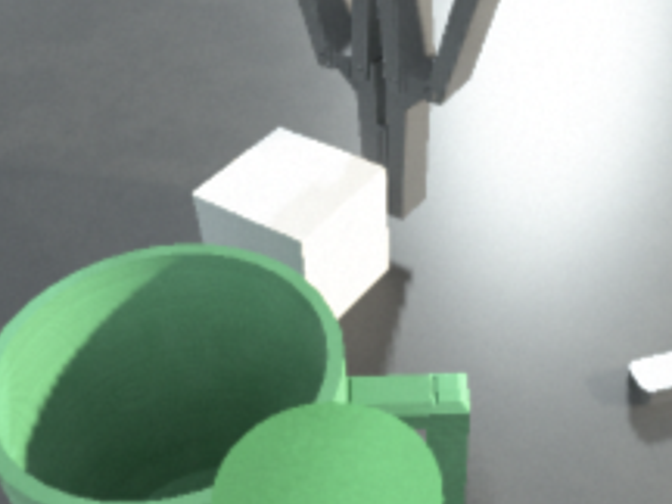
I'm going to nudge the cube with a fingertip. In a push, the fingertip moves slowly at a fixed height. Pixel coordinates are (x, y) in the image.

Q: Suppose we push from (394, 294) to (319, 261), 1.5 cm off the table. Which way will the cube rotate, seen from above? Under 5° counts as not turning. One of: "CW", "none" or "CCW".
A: none
